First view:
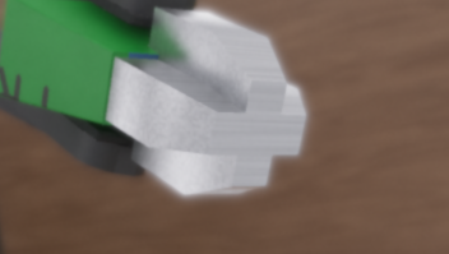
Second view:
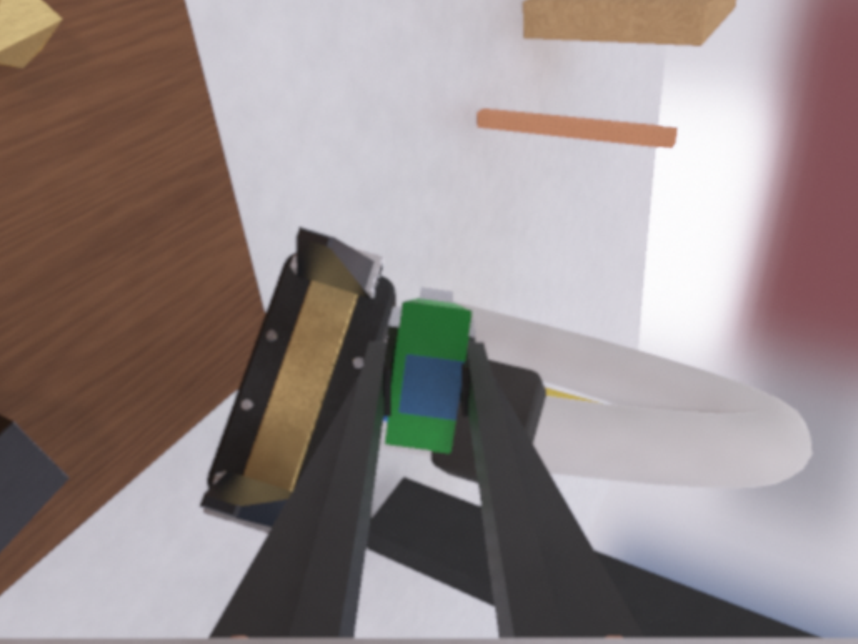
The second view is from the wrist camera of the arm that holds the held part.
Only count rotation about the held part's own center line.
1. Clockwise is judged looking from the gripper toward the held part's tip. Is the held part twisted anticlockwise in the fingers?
No
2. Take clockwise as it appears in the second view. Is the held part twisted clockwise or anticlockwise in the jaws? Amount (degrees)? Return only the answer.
Clockwise, 7°
